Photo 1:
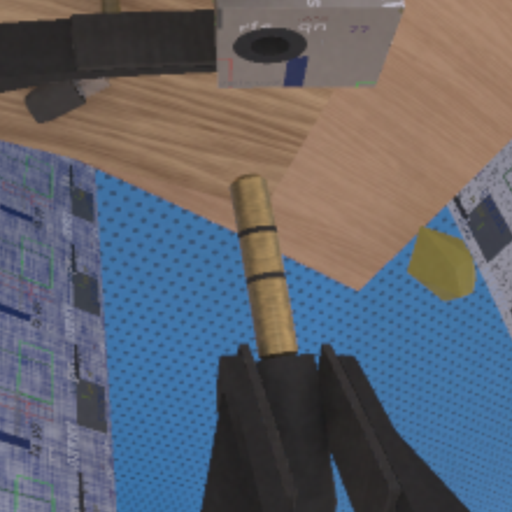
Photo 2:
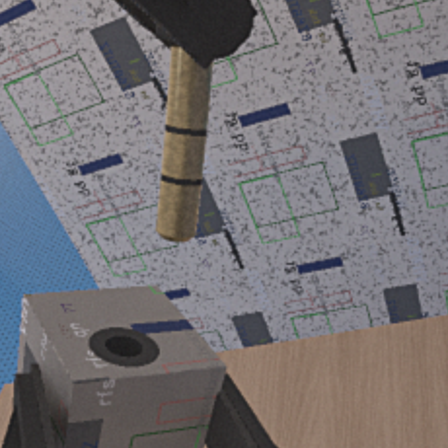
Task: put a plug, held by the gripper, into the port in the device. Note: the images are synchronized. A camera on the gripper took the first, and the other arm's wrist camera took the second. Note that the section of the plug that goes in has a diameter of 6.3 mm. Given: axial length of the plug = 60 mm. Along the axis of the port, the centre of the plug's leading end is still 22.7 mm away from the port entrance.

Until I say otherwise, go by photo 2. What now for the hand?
Swing the plug's rear end 2.6° right and 7.3° to the near side, pivoting on its tip. Move the plug 5.2 mm left and 2.8 mm to the far side. Then push it straight in.
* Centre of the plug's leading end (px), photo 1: [247, 178]
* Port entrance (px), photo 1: [270, 46]
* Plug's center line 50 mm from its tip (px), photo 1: [299, 488]
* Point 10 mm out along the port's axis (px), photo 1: [274, 99]
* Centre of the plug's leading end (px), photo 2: [174, 238]
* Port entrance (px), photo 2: [124, 346]
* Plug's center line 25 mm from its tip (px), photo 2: [190, 76]
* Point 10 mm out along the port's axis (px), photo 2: [132, 296]
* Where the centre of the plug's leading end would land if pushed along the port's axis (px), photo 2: [151, 360]
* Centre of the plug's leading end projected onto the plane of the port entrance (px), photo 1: [240, 55]

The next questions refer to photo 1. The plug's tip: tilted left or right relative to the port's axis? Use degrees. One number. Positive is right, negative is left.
-7.6

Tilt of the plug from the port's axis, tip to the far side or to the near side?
Near side

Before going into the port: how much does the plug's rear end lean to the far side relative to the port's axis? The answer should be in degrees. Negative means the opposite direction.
1.8
